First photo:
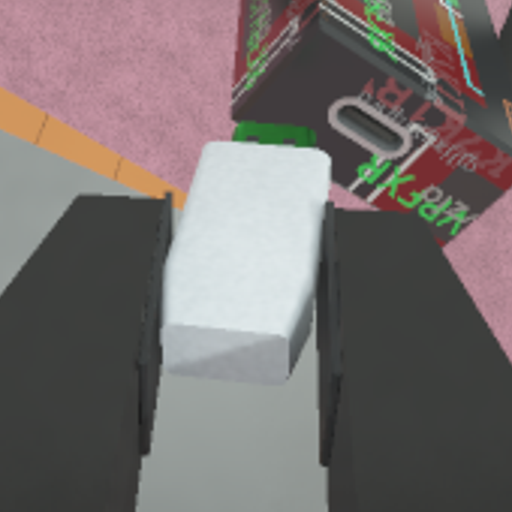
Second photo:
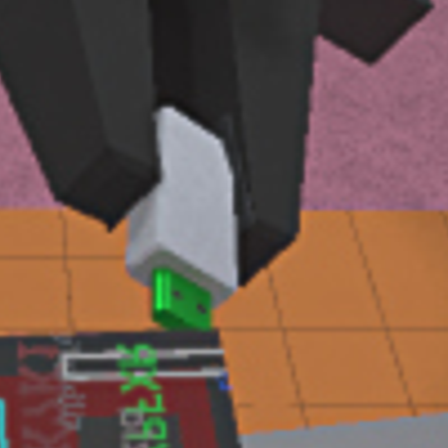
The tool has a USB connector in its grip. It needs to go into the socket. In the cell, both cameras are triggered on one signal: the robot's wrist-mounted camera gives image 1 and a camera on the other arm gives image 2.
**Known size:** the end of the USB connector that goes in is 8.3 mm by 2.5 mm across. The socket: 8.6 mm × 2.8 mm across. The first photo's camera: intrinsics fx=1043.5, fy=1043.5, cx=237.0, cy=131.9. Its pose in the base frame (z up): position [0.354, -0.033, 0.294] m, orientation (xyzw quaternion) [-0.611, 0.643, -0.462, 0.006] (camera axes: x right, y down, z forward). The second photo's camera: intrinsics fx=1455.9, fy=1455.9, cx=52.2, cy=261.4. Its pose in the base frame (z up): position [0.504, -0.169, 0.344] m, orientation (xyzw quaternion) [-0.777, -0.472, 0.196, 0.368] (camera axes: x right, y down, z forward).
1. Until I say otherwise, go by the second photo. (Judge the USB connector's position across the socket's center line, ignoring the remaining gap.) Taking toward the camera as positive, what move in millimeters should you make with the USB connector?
4.2 mm

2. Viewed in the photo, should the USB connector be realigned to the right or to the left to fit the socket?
Left

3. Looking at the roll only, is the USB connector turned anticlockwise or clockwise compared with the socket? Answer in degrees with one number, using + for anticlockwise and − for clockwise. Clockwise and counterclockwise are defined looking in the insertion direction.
35.8

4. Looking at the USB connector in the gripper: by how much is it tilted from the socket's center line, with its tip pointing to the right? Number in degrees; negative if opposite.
-6.9

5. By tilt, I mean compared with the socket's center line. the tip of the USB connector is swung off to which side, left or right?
left

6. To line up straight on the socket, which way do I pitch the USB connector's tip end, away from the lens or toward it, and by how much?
Away from the lens, 1.6°

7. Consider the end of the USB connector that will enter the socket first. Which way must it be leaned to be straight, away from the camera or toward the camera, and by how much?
Away from the camera, 1.6°
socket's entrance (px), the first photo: (370, 128)
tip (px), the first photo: (275, 133)
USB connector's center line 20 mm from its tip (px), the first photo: (247, 256)
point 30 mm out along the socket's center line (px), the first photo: (391, 330)
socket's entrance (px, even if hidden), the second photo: (89, 372)
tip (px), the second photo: (182, 330)
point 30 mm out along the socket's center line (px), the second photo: (68, 173)
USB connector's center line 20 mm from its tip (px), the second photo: (181, 203)
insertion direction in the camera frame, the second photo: [0.07, 0.73, -0.69]
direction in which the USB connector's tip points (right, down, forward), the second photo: [-0.06, 0.72, -0.69]
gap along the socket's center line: 7.5 mm
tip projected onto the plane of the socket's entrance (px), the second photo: (191, 384)
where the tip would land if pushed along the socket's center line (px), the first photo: (276, 93)
